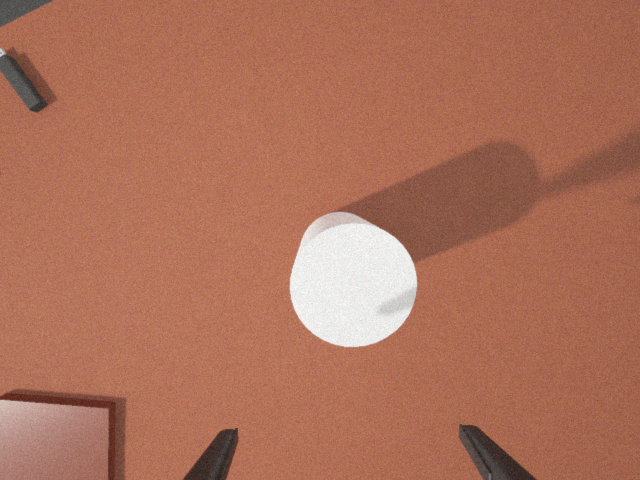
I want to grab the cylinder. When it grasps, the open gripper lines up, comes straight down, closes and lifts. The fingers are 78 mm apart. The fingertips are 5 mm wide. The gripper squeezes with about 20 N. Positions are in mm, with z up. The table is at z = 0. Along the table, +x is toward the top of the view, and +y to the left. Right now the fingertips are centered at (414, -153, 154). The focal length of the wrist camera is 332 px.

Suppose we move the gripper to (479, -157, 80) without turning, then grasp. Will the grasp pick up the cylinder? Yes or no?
No

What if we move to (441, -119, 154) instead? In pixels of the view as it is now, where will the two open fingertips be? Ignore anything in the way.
(134, 362) and (363, 358)

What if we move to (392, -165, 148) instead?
(274, 476) and (479, 472)

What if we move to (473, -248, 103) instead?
(455, 246) and (616, 244)

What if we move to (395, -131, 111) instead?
(214, 405) and (373, 402)
